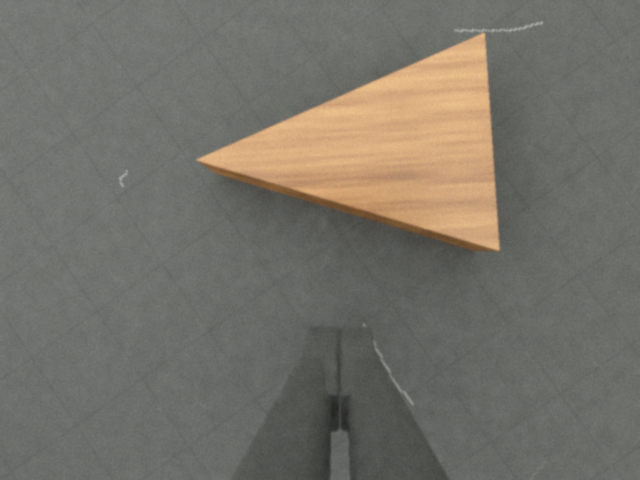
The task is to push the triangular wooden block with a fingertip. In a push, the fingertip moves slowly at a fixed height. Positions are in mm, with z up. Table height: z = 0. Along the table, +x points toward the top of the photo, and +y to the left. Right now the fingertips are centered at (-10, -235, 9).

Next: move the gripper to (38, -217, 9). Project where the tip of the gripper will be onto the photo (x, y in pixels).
(265, 141)

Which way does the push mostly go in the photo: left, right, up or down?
up

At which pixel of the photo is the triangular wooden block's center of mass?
(387, 155)

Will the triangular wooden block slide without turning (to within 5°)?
No.

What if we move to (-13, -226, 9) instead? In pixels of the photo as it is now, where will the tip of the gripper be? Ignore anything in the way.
(302, 358)
